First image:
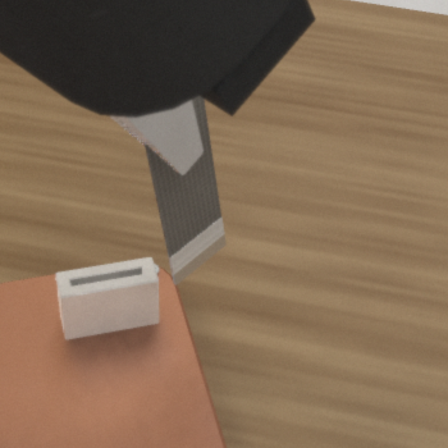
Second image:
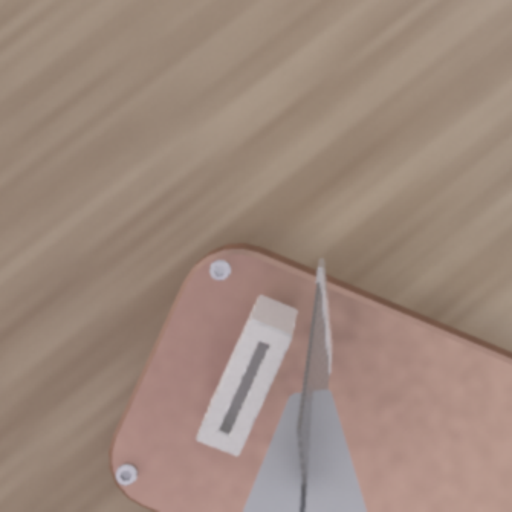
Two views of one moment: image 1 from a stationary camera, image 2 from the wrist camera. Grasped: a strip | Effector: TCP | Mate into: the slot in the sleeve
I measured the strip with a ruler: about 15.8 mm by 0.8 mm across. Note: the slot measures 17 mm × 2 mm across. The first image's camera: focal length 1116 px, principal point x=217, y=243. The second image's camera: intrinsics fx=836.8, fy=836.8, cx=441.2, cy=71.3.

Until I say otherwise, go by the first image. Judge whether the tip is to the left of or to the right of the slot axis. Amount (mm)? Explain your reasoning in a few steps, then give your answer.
Tip at x=200, y=264, slot at x=106, y=276
Gap along the axis ≈ 5.8 mm
Pushed straight in, it lands at x=200, y=280
Its miss has a component of 92.9 px right
Scale that way ≈ 4.3 px/mm
Offset = 92.9 / 4.3 = 21.6 mm
So: right, 21.6 mm

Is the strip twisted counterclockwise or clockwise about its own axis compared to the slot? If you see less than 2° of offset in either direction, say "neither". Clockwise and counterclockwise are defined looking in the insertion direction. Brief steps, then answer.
Across its tip, its midline runs from x=175, y=284 to x=225, y=243
Matched to the slot, that would run from x=166, y=272 to x=233, y=255
So it's rolled about 29° counterclockwise
So: counterclockwise

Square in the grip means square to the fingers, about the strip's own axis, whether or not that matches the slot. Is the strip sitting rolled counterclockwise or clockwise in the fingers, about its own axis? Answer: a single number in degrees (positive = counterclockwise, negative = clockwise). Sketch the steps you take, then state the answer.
Across its tip, its midline runs from x=175, y=284 to x=225, y=243
Square in the fingers, that would run from x=175, y=284 to x=224, y=243
So it's rolled about 1° clockwise
So: -1

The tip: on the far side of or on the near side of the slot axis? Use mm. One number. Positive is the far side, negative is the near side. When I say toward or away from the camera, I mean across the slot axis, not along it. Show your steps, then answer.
The first image: tip at x=200, y=264, slot at x=106, y=276
The second image: tip at x=326, y=302, slot at x=244, y=388
Let g be the gap along the axis, d the offset away from the first image's camera, and s the offset to the right in the first image
s ≈ 21.6 mm
In the first image it looks 1.2 mm out along the axis: 0.67 g + 0.74 d - 0.05 s = 1.2
In the second image it looks 8.9 mm across the axis (right is positive): -0.95 d + 0.31 s = 8.9
Solving: g = 6.0 mm, d = -2.3 mm
So: -2.3

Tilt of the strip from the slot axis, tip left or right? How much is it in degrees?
right, 7°

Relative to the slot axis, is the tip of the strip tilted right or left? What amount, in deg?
right, 7°

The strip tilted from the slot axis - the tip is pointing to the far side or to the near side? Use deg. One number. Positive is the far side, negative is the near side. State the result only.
4

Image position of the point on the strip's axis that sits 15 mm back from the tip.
x=192, y=221

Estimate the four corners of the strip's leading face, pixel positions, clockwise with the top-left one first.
x=173, y=283, x=223, y=243, x=226, y=244, x=176, y=285

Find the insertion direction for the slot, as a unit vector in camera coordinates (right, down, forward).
[-0.03, 0.69, 0.72]

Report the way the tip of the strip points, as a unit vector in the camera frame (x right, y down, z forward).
[0.10, 0.63, 0.77]

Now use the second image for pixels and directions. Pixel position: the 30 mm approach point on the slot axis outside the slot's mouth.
x=218, y=471

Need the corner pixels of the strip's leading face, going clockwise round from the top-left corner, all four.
x=319, y=258, x=324, y=258, x=332, y=345, x=327, y=345

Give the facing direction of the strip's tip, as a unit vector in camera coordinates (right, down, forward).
[-0.09, -0.16, 0.98]

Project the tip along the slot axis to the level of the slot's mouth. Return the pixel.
x=326, y=292

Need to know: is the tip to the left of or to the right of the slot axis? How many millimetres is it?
right, 10.6 mm
